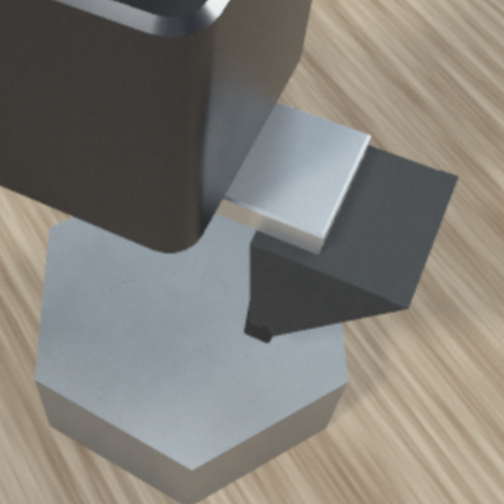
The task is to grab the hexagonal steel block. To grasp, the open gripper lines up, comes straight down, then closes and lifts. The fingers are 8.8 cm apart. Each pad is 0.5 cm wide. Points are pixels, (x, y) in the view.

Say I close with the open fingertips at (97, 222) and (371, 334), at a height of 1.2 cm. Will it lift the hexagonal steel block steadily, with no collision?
No.
